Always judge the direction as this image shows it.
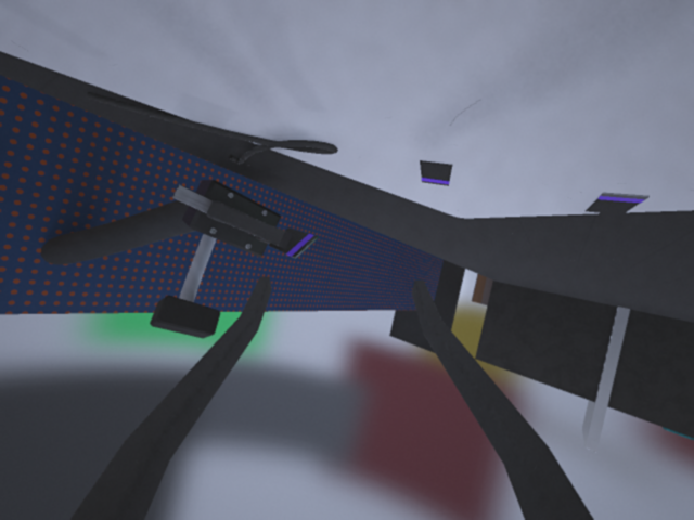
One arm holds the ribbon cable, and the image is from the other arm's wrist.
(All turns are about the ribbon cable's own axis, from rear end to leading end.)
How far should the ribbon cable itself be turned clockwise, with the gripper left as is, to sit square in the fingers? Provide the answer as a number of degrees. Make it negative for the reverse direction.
-25
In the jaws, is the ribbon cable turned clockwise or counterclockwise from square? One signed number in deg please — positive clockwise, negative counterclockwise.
25
